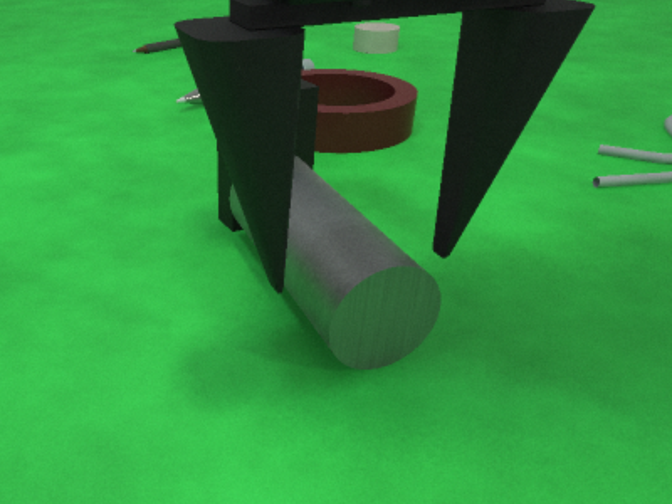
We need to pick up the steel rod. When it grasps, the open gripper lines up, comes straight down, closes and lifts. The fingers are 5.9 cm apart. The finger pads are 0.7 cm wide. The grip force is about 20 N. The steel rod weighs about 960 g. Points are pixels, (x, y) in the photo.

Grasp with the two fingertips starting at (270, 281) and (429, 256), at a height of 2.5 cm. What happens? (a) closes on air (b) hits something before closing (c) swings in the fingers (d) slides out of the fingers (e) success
d
